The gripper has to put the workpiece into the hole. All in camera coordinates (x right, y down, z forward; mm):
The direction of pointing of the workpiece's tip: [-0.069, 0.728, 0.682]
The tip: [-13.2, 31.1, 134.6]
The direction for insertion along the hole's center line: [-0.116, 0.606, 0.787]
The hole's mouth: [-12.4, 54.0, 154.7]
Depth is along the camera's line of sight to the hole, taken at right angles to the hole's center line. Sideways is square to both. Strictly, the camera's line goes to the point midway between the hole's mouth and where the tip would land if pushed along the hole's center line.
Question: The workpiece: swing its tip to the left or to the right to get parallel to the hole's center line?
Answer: Left
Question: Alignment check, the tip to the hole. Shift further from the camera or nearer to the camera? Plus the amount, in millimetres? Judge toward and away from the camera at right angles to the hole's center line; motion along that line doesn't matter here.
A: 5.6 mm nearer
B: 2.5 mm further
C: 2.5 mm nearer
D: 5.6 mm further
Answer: A
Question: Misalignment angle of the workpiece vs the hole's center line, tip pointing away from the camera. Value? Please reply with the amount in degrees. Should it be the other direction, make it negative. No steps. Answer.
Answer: -9.1
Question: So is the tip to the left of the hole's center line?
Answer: Yes
